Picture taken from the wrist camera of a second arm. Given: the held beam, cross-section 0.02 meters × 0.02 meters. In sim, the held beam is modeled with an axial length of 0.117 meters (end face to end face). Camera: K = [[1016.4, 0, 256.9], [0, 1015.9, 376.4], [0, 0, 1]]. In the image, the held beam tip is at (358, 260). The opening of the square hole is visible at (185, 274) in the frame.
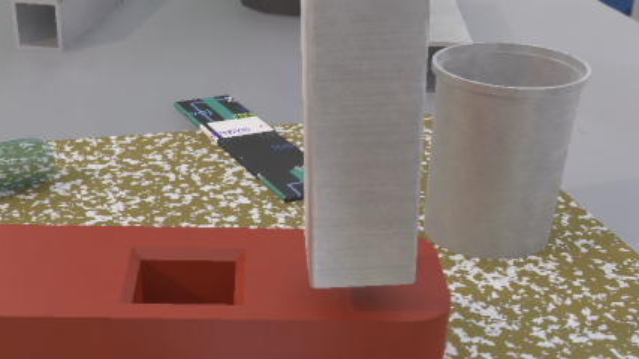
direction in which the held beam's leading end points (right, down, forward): [0.04, 0.81, 0.58]
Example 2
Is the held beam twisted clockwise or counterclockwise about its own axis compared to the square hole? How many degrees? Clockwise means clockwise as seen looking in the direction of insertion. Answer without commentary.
counterclockwise, 1 deg
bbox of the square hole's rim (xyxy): [130, 251, 235, 299]
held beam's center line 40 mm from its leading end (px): (361, 57)
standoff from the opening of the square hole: 6.8 mm
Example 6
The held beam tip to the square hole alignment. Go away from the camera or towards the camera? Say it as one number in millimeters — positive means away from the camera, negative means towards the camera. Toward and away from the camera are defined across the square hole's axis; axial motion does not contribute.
5.2
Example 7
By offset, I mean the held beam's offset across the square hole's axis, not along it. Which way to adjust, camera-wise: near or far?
Far.
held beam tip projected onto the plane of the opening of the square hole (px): (355, 290)
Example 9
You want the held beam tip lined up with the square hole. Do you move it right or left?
left
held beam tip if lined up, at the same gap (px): (184, 244)
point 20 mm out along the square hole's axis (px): (182, 183)
